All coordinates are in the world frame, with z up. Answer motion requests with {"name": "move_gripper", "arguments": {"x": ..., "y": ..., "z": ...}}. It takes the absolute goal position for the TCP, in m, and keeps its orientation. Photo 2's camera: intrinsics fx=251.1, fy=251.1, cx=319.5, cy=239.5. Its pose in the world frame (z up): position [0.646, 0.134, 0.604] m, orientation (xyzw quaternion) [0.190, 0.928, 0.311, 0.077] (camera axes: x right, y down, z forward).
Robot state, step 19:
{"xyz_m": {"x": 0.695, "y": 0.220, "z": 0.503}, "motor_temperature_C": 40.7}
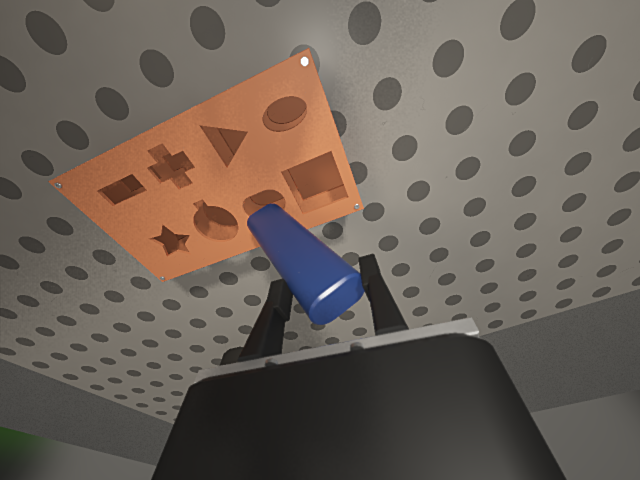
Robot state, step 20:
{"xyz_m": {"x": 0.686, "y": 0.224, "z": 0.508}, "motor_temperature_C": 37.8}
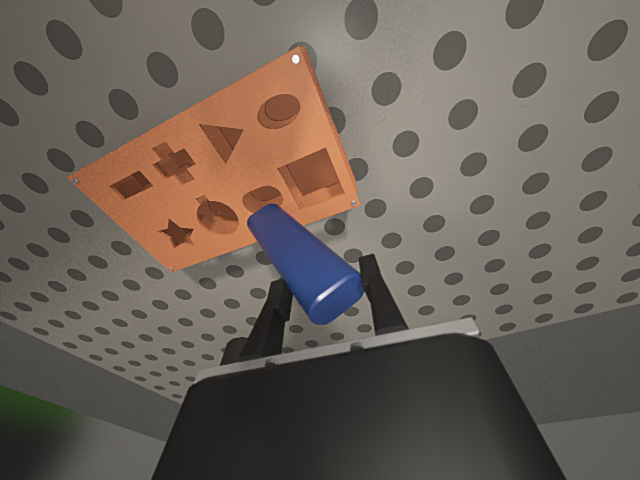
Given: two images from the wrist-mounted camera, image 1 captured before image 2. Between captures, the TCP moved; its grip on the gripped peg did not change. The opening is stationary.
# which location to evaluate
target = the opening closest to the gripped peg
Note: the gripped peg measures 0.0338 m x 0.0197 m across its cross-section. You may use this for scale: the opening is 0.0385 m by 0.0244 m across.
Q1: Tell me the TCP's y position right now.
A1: 0.224

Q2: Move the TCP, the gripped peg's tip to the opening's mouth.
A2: {"name": "move_gripper", "arguments": {"x": 0.687, "y": 0.215, "z": 0.492}}

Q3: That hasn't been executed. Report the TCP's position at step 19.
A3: {"x": 0.695, "y": 0.220, "z": 0.503}

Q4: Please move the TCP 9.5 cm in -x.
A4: {"name": "move_gripper", "arguments": {"x": 0.591, "y": 0.224, "z": 0.508}}
